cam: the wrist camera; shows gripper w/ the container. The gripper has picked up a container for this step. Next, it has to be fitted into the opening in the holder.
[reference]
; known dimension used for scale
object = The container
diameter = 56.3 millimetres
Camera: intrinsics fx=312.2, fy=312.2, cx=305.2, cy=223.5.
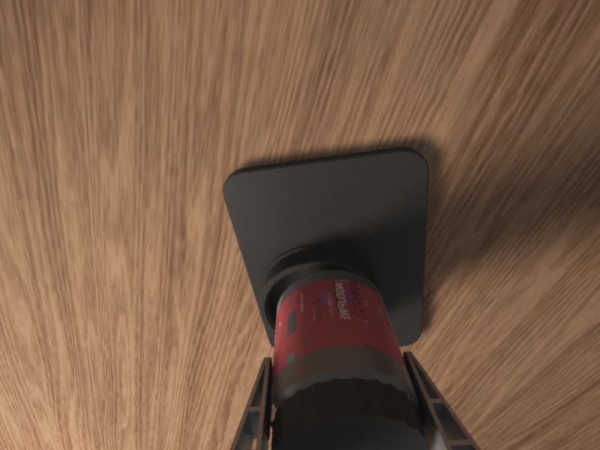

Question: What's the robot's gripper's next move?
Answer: Swing the container's rear end 4 deg left, pivoting on its leading end. Move the container 5.2 mm left and 3.5 mm away from the camera. Then guide it straight in.
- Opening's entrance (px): x=320, y=311
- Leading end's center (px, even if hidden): x=329, y=310
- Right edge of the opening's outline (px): x=373, y=312
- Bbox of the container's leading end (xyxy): [280, 271, 378, 343]
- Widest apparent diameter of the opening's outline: 105 px
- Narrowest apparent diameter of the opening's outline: 76 px
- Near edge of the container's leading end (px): x=329, y=271
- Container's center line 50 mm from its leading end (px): x=342, y=402
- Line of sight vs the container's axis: 45 deg
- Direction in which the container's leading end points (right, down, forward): [-0.03, -0.48, 0.87]
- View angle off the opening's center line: 46 deg
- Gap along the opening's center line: 2.3 mm
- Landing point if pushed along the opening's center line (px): x=329, y=307
